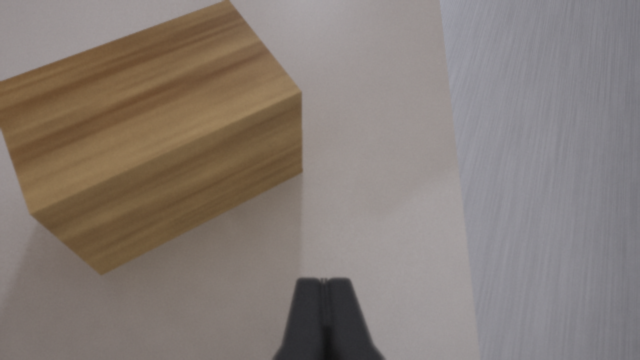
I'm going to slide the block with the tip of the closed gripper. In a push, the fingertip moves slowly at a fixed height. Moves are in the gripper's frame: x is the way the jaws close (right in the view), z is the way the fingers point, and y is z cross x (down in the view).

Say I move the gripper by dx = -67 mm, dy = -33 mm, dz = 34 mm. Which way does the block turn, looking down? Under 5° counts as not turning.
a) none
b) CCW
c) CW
c

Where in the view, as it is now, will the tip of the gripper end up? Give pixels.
[82, 130]

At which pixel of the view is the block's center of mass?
[165, 135]

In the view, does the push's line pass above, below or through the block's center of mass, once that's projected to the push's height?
Below it

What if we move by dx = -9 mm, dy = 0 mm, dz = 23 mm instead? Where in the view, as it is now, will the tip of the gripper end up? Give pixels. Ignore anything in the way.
[286, 258]

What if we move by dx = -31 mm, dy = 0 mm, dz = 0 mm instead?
[187, 301]
